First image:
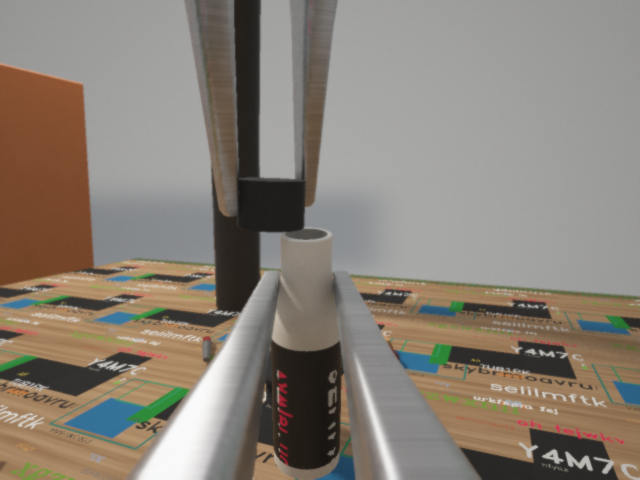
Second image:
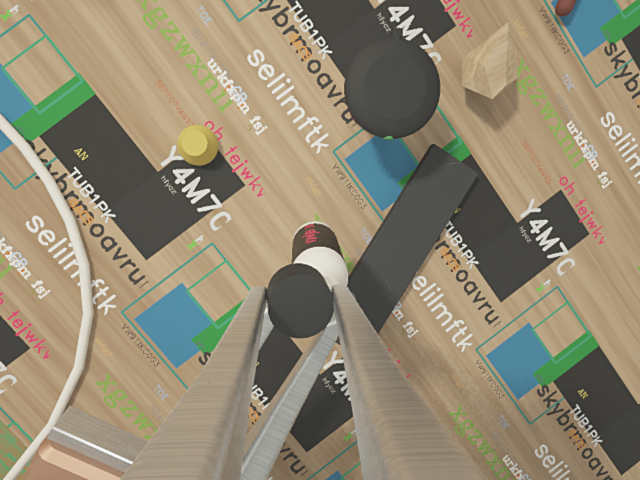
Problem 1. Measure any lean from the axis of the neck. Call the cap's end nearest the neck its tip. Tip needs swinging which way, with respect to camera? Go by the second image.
Toward the camera.
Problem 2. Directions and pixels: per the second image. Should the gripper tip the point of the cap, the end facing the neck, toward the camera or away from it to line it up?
Toward the camera
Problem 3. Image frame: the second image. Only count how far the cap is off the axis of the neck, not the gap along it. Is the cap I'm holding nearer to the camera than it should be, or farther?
It's nearer than it should be.
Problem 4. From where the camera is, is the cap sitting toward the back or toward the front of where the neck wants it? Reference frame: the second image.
front
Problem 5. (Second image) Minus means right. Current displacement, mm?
8 mm
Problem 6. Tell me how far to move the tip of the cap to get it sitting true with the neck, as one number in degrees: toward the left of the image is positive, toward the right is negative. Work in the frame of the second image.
-5°
